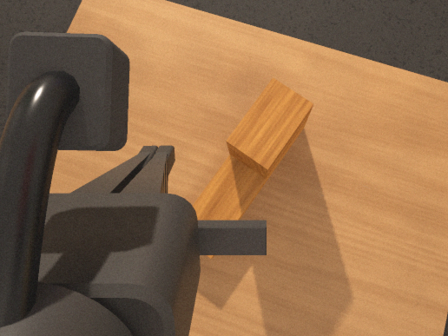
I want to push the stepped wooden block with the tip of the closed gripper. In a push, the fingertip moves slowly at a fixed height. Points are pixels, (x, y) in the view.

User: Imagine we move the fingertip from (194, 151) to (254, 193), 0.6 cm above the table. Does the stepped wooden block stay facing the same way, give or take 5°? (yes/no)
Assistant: no
